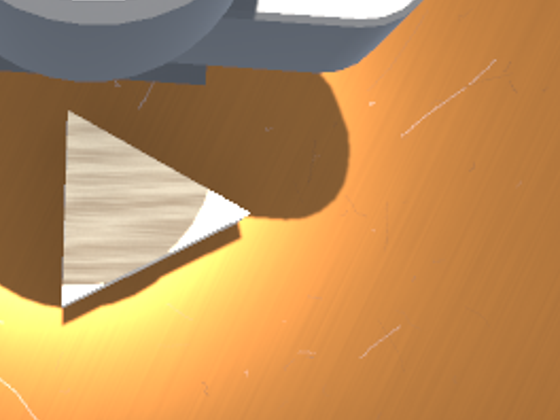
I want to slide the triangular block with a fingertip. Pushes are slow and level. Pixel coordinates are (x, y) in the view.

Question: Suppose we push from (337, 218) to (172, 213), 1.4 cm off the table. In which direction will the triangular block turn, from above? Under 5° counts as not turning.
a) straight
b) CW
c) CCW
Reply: a
